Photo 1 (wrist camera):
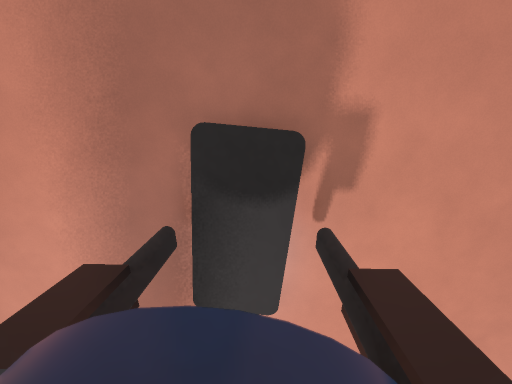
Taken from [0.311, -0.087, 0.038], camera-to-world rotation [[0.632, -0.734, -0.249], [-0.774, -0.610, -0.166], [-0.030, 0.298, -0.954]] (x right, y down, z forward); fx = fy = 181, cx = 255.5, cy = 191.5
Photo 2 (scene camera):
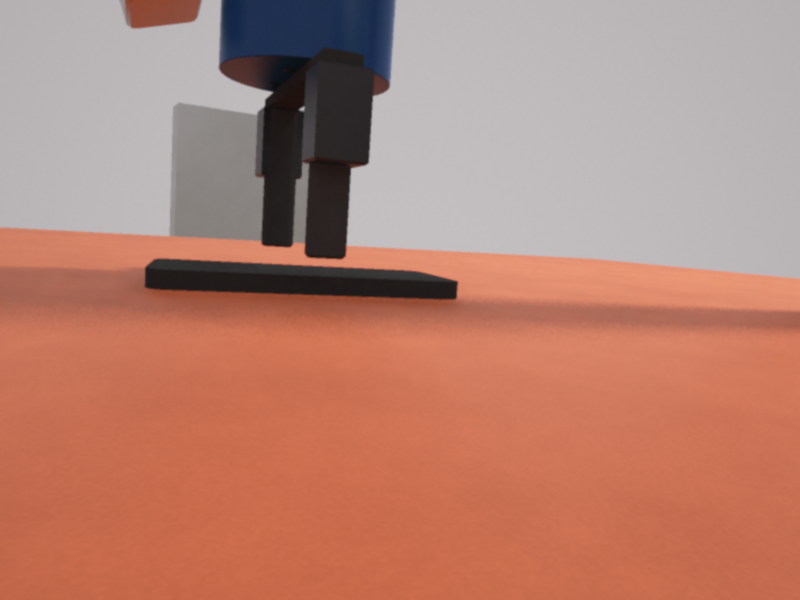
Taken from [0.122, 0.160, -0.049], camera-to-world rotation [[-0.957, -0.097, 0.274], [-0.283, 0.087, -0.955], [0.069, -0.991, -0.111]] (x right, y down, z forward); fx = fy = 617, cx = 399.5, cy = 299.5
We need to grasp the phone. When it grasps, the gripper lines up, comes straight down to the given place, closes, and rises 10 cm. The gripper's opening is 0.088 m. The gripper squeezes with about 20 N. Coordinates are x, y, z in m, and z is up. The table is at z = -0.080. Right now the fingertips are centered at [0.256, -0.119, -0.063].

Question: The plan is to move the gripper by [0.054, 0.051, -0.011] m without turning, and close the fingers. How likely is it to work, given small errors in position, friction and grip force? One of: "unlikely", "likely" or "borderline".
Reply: unlikely

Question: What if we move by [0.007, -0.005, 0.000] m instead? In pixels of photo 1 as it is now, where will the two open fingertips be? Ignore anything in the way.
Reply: [190, 234] and [329, 236]

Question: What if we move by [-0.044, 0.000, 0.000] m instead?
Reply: [144, 279] and [270, 281]

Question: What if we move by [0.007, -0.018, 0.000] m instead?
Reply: [206, 245] and [343, 247]

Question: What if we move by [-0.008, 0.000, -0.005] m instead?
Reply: [174, 240] and [305, 242]

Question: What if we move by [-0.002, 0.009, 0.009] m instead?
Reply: [154, 239] and [305, 241]
